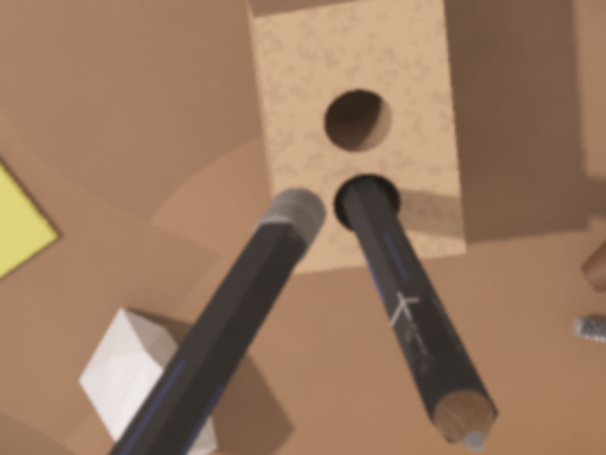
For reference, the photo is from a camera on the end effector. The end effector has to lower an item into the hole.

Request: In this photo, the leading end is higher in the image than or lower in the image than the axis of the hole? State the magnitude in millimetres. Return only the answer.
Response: lower, 0.9 mm
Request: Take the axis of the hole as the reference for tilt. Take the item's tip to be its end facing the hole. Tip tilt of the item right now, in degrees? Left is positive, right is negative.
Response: -16°
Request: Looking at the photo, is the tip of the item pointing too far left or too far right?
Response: It's pointing too far right.
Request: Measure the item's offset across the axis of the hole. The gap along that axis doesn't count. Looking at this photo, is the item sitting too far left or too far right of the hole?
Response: It's sitting too far left.
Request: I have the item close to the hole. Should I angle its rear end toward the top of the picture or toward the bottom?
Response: Top
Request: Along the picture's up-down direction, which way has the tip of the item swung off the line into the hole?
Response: Upward
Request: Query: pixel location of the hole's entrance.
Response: x=357, y=121
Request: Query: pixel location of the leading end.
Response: x=299, y=209
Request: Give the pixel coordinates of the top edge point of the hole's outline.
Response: x=361, y=89
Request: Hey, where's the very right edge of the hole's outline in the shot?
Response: x=392, y=122
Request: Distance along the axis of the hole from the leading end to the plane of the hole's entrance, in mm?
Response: Unclear from nearly end-on: about 36 to 64 mm. A side view would help.
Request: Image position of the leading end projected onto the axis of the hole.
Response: x=406, y=210
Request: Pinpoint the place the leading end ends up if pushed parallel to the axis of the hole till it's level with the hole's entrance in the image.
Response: x=274, y=122
